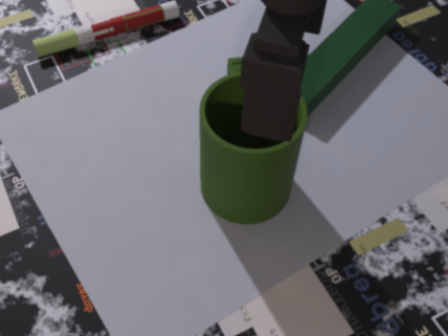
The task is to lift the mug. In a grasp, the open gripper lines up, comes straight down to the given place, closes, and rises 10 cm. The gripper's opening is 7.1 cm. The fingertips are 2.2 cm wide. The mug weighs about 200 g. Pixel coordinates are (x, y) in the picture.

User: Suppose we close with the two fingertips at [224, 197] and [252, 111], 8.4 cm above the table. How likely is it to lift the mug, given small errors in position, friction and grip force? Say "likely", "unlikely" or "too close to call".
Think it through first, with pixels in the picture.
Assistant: Way in: clear.
The fingers overlap it by 0.7 cm from their tips.
Width at the pads: 0.6 cm
Once gripped, the pads press on it about 10° from head-on.
Weight: about 200 g
Center of mass: [246, 148], 3.9 cm horizontally from the middle of where it's gripped
The pads can hold that.
Answer: likely
